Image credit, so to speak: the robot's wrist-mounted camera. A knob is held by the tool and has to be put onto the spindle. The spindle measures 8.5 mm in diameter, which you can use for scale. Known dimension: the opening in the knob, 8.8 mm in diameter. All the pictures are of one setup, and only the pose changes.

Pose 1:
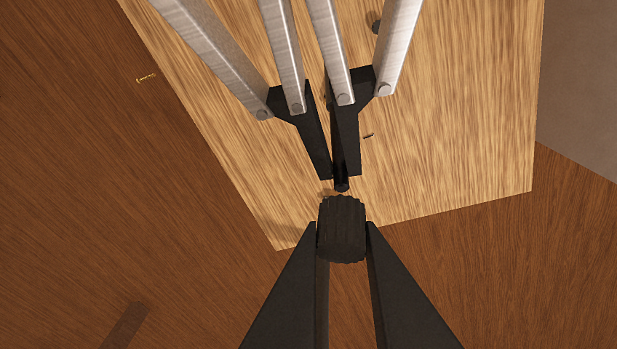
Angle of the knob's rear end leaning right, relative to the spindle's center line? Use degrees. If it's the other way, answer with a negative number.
-6
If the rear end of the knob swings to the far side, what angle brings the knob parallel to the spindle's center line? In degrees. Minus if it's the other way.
6
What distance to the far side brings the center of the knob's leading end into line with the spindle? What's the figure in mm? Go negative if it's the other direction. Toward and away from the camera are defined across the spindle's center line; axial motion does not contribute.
3
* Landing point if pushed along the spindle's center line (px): (340, 186)
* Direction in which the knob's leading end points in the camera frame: [0.12, -0.75, 0.64]

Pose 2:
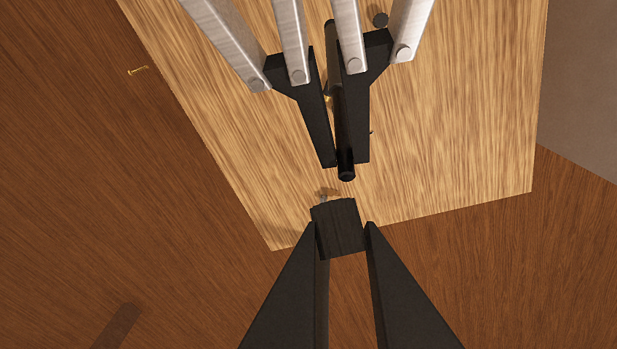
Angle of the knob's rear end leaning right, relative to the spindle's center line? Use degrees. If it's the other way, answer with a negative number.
10
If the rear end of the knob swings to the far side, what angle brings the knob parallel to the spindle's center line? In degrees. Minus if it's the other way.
-18
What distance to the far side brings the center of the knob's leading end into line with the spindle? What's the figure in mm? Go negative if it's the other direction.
-8
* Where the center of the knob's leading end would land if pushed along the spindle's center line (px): (331, 187)
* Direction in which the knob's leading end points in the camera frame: [-0.21, -0.92, 0.32]

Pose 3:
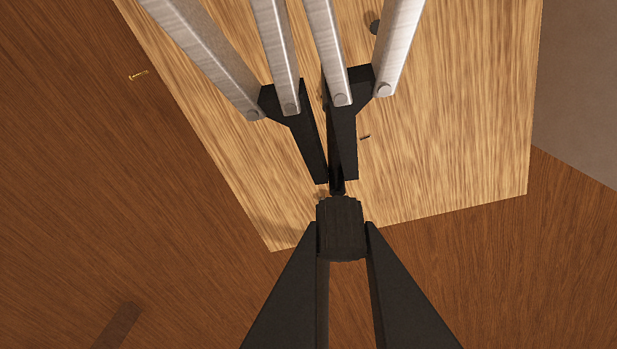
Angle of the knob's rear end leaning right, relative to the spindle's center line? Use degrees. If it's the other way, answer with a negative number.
0
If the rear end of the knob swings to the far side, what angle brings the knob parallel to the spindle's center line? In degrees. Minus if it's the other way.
0
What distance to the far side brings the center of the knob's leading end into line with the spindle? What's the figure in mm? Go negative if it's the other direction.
0
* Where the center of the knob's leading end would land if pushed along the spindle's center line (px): (337, 194)
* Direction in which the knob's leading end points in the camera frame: [0.00, -0.81, 0.58]

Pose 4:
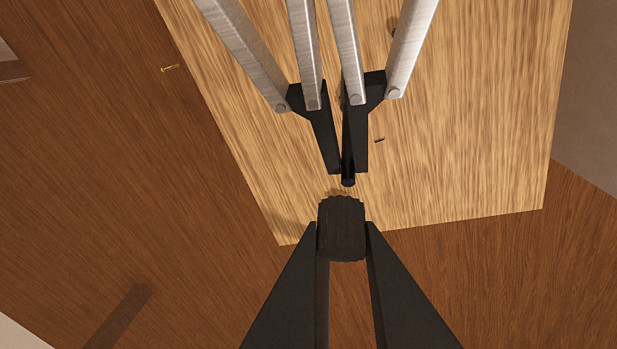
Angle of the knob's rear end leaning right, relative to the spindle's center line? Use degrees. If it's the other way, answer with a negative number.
0
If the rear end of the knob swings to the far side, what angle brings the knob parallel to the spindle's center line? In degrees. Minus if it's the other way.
0
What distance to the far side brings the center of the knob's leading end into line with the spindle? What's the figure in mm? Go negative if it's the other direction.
10
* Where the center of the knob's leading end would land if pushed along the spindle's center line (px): (342, 173)
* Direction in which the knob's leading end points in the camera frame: [0.09, -0.81, 0.58]
